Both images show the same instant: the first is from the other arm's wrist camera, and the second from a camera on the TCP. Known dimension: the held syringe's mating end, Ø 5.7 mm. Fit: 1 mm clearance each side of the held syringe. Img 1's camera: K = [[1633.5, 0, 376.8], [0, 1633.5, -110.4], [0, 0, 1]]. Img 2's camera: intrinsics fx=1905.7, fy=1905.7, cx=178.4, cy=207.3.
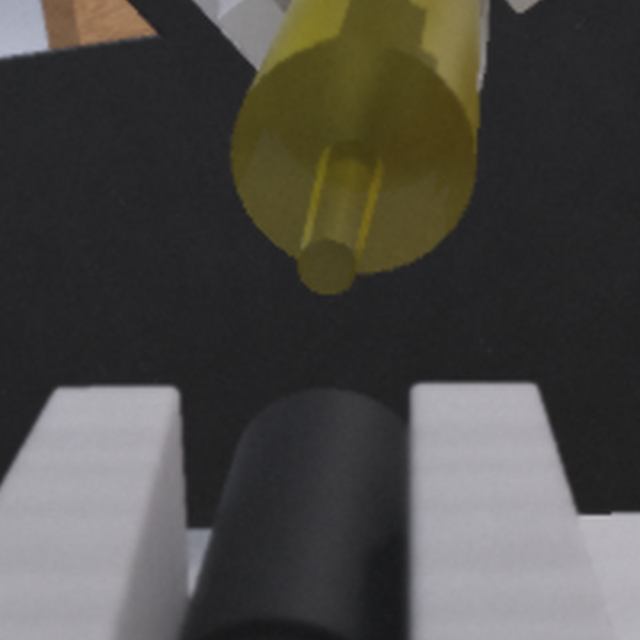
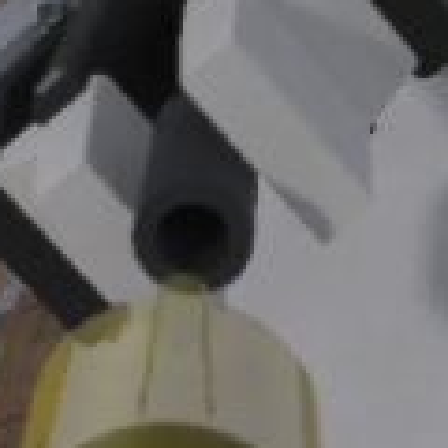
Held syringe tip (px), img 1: [327, 267]
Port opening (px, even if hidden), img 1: [331, 478]
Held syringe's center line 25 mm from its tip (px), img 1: [354, 152]
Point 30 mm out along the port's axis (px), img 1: [373, 263]
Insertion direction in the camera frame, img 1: [-0.09, 0.22, -0.97]
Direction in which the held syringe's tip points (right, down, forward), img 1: [-0.07, 0.19, -0.98]
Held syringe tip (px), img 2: [182, 297]
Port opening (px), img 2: [192, 238]
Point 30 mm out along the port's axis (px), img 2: [173, 373]
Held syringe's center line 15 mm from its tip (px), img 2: [177, 377]
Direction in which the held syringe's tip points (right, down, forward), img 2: [0.03, -0.38, 0.92]
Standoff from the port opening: 23.3 mm
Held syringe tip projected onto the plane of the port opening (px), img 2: [195, 200]
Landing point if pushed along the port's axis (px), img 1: [283, 435]
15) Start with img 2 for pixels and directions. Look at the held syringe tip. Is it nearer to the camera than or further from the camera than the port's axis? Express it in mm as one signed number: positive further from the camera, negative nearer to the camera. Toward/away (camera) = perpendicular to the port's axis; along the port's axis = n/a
-4.1
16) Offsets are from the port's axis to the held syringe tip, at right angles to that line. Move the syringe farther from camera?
Yes
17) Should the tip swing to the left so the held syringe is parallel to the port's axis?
No
